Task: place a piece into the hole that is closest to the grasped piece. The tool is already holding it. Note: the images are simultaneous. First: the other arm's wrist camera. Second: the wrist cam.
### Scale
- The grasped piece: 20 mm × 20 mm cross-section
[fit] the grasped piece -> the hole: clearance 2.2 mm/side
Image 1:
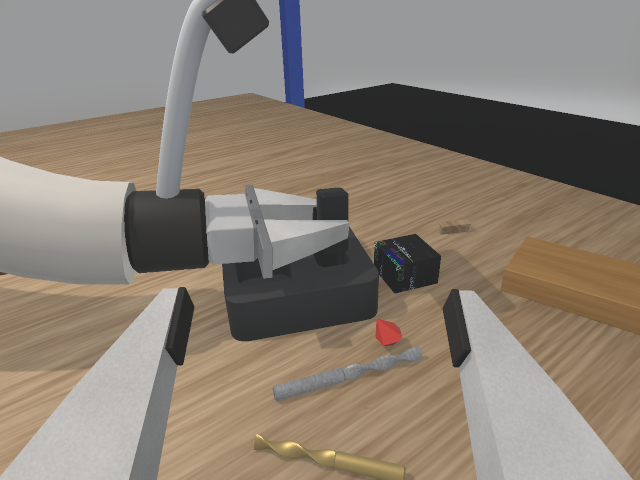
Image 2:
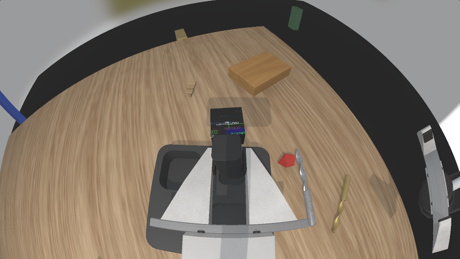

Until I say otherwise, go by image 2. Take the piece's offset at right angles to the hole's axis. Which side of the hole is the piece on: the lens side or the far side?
the far side
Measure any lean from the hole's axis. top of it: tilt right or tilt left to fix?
right
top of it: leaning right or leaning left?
left
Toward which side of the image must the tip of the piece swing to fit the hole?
Left
